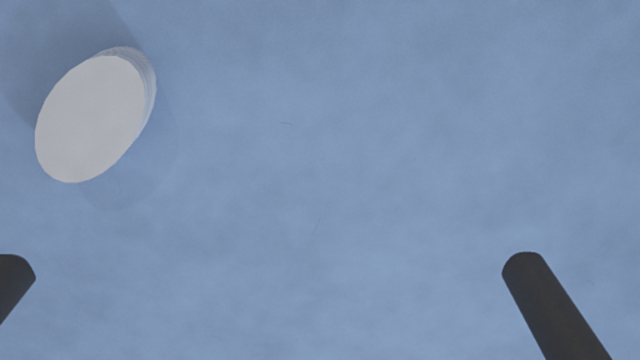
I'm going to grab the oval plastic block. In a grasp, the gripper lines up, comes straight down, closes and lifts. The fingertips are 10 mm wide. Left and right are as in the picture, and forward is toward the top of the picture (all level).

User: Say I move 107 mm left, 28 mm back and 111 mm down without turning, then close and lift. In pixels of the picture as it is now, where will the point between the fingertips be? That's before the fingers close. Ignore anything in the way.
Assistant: (84, 139)

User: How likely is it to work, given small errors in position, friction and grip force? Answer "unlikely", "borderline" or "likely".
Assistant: borderline
